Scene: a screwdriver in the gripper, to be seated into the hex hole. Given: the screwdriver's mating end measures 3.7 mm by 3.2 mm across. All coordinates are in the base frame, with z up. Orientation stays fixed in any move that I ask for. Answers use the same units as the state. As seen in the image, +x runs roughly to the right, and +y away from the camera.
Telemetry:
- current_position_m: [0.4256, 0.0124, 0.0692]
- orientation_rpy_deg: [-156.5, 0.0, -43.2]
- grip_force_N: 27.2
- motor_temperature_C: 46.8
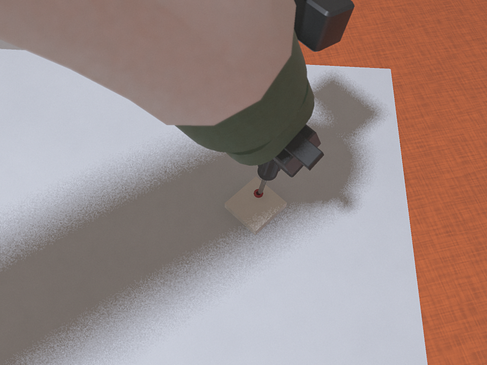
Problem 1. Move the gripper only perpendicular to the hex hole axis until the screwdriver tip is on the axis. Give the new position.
[0.4243, 0.0125, 0.0692]
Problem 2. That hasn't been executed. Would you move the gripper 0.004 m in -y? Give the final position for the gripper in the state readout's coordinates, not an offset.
[0.4256, 0.0084, 0.0692]
